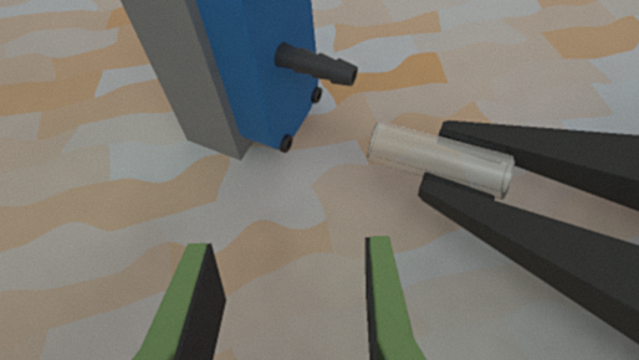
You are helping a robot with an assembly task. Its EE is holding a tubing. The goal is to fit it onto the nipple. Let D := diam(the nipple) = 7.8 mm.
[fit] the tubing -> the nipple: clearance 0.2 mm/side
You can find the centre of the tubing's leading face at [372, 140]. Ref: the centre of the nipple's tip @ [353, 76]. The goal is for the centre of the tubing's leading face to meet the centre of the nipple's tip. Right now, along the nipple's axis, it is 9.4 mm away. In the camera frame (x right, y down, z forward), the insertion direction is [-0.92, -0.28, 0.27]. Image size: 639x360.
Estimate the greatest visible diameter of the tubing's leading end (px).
42 px
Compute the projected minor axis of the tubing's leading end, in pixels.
5 px
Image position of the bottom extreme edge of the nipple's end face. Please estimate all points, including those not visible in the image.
[350, 86]
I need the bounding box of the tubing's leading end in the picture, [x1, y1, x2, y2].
[366, 120, 378, 161]
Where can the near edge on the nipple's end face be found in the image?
[351, 74]
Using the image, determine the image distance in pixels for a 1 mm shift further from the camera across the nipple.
1.0
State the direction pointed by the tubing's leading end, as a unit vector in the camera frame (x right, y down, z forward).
[-0.95, -0.24, 0.18]
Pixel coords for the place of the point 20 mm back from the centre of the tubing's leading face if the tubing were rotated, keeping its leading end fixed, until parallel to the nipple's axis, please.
[439, 163]
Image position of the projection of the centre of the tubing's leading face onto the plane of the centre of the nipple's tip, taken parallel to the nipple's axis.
[342, 130]
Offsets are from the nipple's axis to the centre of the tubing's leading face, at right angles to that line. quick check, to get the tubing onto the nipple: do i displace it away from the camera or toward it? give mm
toward the camera, 6.7 mm
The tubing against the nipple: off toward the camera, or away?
away
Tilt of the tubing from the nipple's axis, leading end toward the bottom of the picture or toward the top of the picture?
Down
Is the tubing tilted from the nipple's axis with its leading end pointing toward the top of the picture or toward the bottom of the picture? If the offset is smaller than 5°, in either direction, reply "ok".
ok
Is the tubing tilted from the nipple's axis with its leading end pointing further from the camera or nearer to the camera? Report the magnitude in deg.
Nearer, 5°
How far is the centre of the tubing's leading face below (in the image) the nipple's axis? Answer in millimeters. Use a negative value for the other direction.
16.0
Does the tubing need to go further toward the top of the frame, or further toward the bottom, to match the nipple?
Further toward the top
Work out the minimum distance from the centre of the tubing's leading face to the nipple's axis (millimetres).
17.4 mm
